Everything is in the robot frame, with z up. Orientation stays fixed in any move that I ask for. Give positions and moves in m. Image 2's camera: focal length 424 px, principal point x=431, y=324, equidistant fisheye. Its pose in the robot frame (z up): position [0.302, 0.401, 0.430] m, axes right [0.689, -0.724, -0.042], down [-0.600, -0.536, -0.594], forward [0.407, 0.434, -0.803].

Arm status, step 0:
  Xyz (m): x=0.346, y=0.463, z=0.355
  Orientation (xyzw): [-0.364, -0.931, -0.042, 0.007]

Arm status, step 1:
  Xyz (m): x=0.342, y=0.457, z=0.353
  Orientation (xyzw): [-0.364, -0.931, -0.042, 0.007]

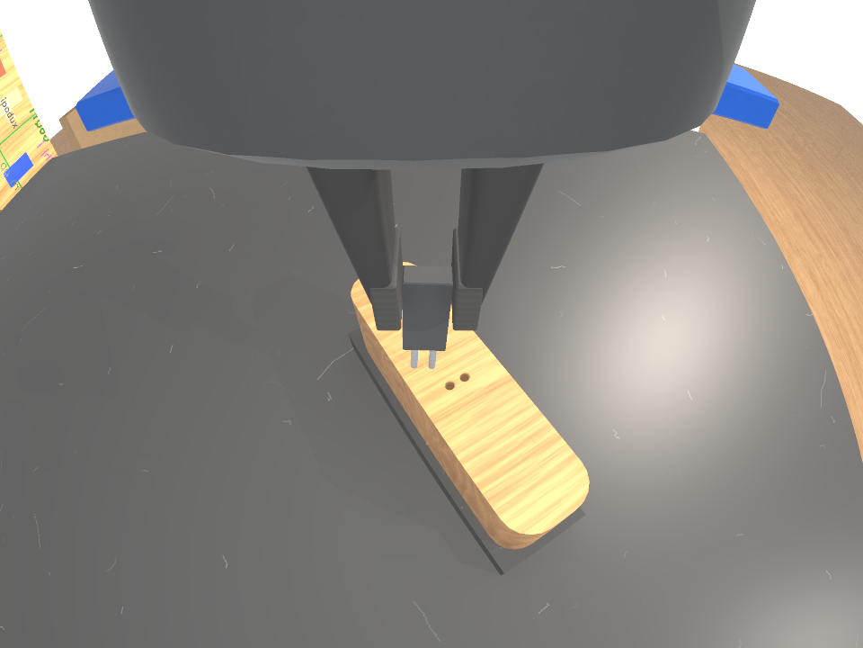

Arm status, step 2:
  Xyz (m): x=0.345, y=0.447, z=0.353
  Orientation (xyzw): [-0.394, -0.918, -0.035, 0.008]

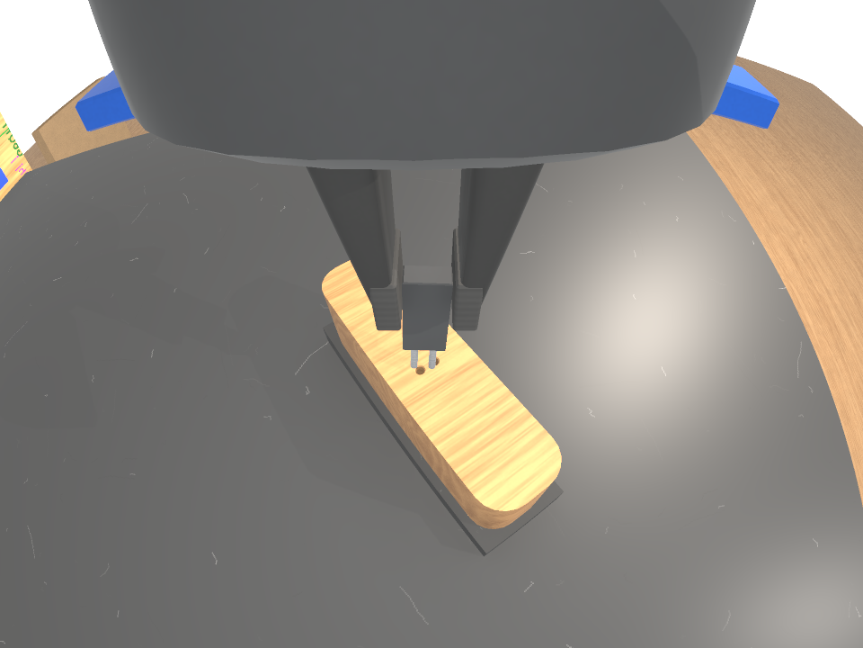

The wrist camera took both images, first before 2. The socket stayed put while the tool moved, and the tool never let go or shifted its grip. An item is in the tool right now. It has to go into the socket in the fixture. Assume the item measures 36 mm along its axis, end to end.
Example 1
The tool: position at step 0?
x=0.346, y=0.463, z=0.355

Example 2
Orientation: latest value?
[-0.394, -0.918, -0.035, 0.008]

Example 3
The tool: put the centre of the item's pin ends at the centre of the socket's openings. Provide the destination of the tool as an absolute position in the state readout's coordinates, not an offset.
x=0.347, y=0.447, z=0.350
